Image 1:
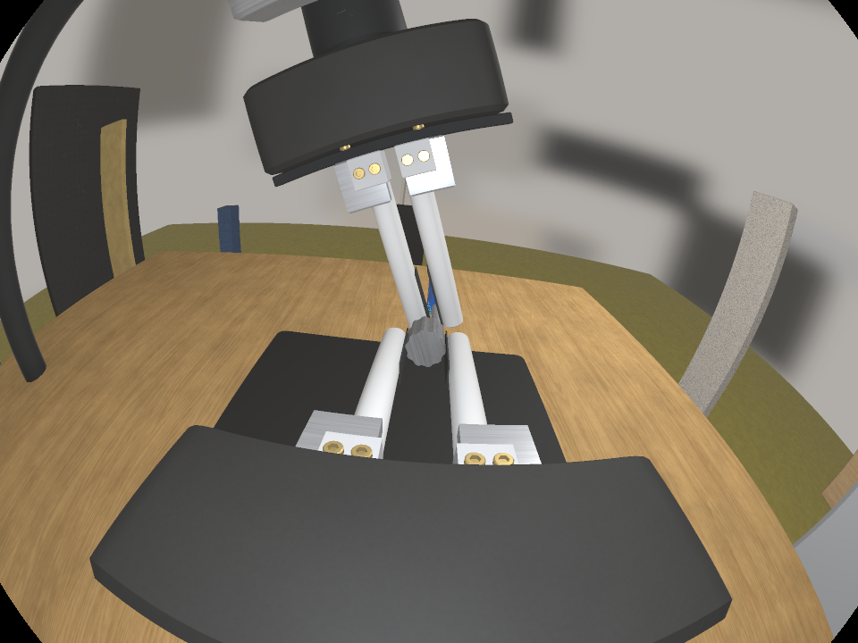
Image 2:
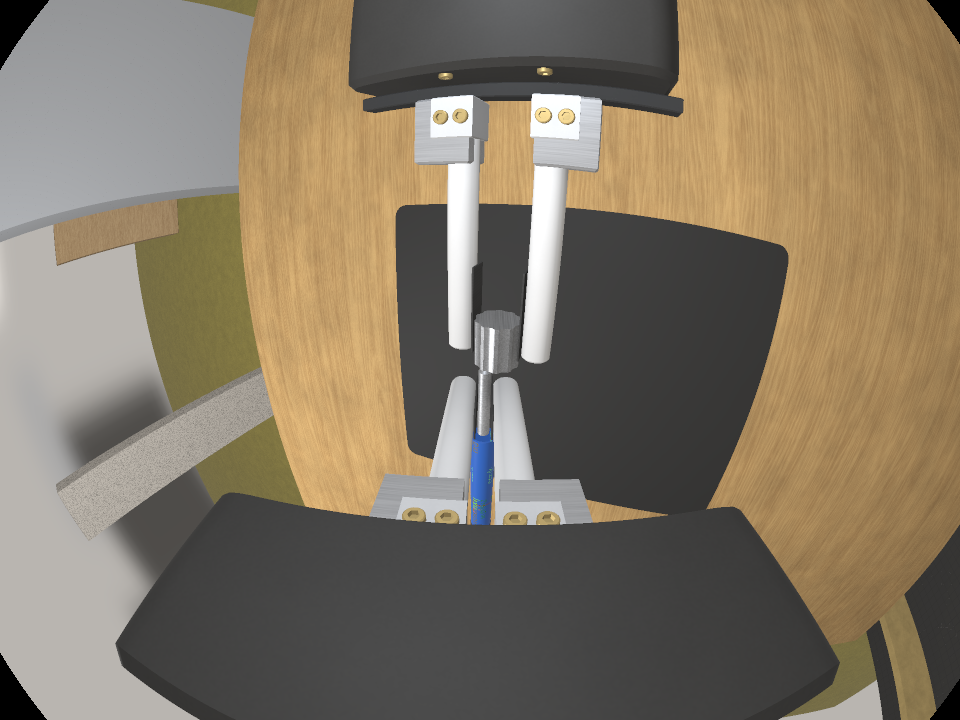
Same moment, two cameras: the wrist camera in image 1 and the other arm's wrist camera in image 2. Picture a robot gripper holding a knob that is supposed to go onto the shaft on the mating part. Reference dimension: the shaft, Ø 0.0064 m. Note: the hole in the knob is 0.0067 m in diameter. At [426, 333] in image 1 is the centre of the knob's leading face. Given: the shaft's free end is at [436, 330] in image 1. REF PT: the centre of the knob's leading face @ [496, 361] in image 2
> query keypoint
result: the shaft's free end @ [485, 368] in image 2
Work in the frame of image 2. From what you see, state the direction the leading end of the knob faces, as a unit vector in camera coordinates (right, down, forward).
[-0.03, 0.85, 0.53]

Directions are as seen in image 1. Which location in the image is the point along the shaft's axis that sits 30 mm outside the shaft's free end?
[436, 353]

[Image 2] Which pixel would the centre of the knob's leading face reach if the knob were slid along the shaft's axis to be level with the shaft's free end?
[496, 370]

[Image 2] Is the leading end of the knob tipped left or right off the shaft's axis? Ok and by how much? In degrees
0°

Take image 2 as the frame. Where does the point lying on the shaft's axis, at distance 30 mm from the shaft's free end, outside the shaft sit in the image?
[487, 309]

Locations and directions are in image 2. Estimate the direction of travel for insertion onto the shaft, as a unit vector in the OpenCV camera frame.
[-0.03, 0.86, 0.50]

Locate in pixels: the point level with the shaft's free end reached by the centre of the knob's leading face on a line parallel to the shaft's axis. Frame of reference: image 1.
[427, 330]

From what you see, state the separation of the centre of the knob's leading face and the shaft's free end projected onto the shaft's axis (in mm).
4.9 mm

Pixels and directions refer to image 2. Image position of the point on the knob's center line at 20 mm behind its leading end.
[498, 322]

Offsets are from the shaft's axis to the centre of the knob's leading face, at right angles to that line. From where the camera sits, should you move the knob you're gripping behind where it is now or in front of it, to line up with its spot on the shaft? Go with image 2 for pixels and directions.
Behind

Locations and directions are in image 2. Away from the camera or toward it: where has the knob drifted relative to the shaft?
Toward it

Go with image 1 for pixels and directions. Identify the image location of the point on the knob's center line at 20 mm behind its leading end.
[425, 347]

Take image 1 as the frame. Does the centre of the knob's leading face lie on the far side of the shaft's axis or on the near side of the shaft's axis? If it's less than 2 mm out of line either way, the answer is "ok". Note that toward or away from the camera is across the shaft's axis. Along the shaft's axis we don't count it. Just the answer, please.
ok

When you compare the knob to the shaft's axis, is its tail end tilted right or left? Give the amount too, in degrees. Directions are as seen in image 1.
0°
